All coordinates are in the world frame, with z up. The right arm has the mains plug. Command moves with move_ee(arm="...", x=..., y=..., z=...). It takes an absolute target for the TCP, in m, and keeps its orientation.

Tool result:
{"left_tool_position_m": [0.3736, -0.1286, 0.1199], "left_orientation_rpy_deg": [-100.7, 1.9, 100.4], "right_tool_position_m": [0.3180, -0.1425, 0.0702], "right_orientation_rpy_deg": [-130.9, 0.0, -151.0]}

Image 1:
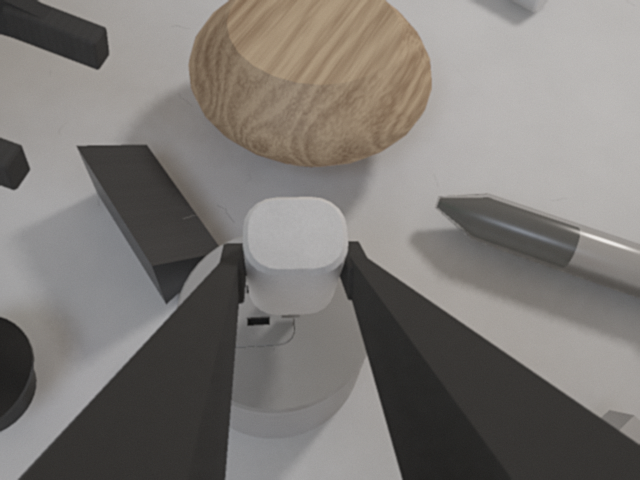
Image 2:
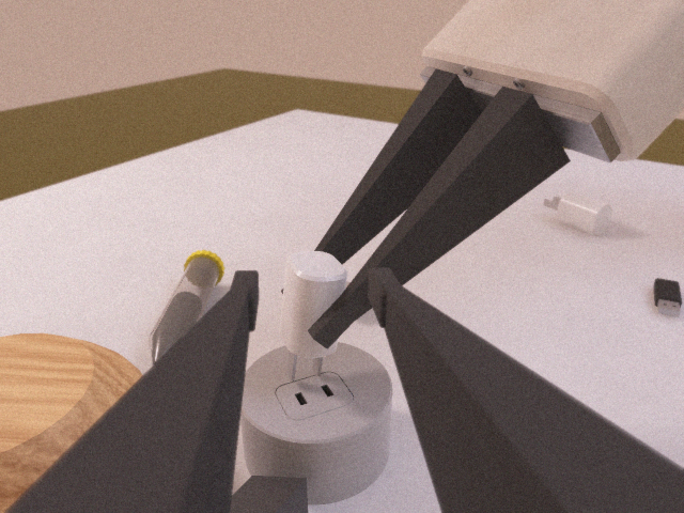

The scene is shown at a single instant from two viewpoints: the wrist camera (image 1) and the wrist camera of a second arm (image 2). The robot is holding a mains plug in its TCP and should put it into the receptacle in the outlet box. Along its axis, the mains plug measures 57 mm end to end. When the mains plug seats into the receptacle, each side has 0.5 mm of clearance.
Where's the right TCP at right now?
[0.3180, -0.1425, 0.0702]
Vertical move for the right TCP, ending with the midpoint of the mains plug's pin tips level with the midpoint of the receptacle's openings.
move_ee(arm="right", x=0.3180, y=-0.1425, z=0.0675)
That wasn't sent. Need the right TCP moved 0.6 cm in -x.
move_ee(arm="right", x=0.3120, y=-0.1425, z=0.0702)
